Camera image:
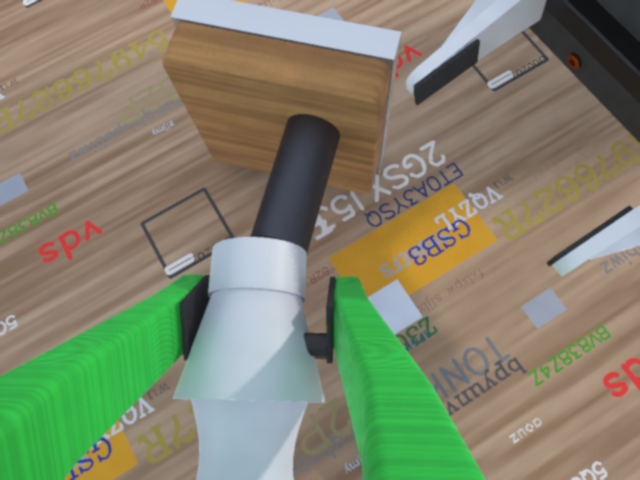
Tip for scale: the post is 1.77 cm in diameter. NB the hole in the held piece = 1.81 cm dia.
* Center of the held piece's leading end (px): (260, 251)
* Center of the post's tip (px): (278, 246)
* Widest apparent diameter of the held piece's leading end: 94 px
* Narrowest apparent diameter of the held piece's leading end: 27 px
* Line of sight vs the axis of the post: 75 degrees
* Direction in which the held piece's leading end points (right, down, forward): [0.02, -0.96, 0.30]
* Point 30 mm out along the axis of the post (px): (248, 345)
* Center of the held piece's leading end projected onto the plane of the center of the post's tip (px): (263, 241)
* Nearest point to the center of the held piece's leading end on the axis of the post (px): (275, 256)
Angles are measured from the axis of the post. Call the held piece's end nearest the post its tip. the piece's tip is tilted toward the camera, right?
no
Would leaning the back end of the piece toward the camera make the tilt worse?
Yes
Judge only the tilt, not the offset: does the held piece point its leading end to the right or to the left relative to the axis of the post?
Left
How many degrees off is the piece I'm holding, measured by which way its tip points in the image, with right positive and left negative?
-13°
